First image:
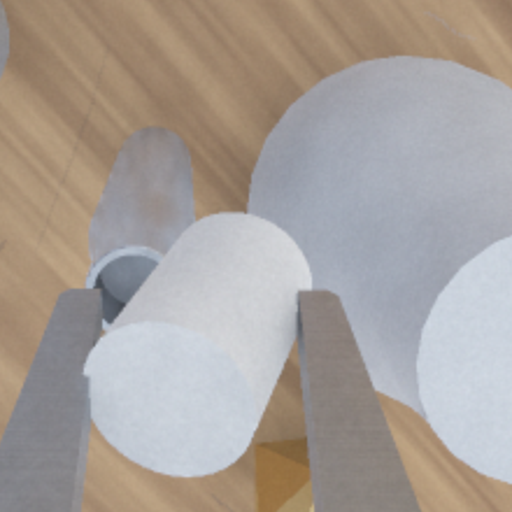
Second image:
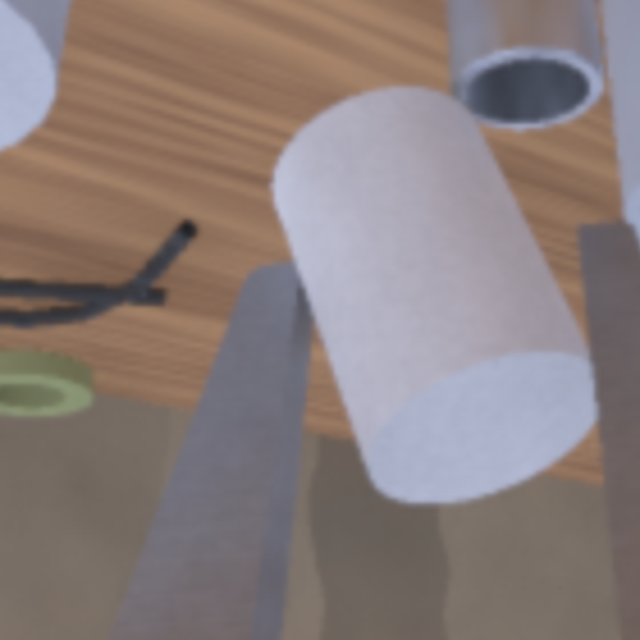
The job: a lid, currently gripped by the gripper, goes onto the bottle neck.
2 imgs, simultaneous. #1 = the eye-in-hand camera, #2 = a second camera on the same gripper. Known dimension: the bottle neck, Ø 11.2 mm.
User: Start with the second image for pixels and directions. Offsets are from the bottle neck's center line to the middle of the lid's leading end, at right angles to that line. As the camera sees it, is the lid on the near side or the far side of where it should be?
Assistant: the far side
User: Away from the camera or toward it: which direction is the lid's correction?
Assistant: Toward the camera.
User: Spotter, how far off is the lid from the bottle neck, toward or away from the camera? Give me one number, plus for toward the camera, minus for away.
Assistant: -4.1 mm
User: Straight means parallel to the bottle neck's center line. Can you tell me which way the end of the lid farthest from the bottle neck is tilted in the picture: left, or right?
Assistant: Right
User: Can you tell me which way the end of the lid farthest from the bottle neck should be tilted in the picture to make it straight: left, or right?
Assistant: Left
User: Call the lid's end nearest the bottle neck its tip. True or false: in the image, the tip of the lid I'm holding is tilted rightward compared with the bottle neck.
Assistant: False
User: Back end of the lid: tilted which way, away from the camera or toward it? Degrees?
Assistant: Toward the camera, 14°
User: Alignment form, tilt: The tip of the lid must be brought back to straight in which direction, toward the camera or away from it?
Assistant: The tip must be brought back 14° toward the camera.
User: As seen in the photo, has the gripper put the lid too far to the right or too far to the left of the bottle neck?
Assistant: It has put it too far to the left.
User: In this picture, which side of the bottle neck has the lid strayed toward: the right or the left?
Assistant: It has strayed toward the left.
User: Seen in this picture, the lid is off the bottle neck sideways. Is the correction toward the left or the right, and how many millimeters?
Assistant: Toward the right, 11.3 mm
